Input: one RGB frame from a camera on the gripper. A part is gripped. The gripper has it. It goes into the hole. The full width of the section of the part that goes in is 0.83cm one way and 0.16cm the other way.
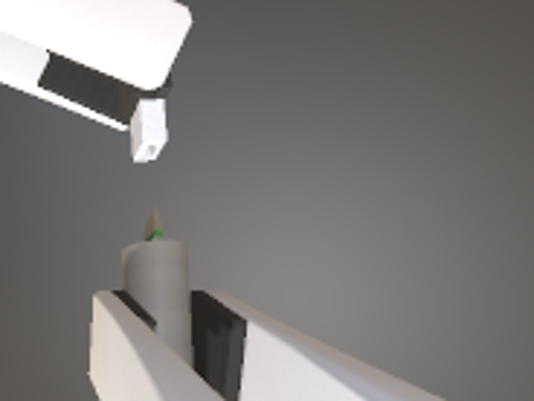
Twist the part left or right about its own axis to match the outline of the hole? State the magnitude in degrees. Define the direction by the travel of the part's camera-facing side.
Unclear from this view: probably between 10° left and 21° right. I'd look again from closer, or from another side.
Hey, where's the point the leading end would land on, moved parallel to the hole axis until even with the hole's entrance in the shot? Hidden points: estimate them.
[146, 137]
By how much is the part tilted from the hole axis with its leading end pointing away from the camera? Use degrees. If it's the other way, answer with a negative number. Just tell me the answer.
3
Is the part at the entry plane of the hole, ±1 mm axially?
No
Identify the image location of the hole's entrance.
[149, 152]
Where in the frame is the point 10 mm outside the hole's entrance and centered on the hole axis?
[153, 200]
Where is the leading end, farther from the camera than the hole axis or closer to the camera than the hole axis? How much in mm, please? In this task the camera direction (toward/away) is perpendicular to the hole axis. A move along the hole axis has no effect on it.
9.2 mm closer
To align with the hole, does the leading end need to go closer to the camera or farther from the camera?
Farther
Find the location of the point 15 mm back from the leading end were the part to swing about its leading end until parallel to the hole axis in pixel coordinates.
[158, 287]
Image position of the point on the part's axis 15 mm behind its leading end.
[155, 287]
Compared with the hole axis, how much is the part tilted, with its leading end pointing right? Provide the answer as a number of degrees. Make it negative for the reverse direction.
2
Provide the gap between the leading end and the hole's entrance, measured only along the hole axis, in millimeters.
14.3
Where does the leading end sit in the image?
[152, 210]
